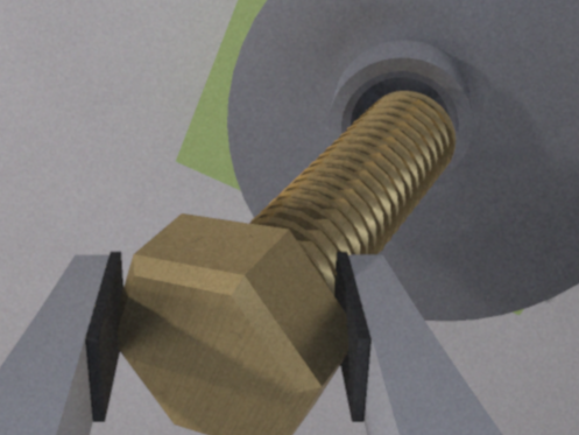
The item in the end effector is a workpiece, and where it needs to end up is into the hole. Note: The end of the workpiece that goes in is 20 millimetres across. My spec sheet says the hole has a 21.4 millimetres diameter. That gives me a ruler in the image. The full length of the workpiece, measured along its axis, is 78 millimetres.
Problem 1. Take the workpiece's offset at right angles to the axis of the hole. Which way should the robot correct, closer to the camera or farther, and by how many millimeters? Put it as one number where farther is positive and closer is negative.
+4 mm

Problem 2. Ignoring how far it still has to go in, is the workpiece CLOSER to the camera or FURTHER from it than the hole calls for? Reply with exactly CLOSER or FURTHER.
CLOSER

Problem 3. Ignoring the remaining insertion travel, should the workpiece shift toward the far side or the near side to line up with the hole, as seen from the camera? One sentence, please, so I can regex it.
It should shift toward the far side.

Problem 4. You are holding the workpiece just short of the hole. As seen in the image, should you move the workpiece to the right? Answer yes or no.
No

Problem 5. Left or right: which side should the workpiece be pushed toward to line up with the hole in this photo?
left

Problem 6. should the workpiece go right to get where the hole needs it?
no

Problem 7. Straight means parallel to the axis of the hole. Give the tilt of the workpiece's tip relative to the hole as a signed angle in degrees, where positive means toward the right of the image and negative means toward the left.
+20°

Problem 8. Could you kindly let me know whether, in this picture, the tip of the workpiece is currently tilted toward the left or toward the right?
The tip is tilted toward the right.

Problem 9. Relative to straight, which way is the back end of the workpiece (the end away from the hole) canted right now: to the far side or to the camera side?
Far side

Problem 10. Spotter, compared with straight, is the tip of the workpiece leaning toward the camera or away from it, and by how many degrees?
Toward the camera, 5°
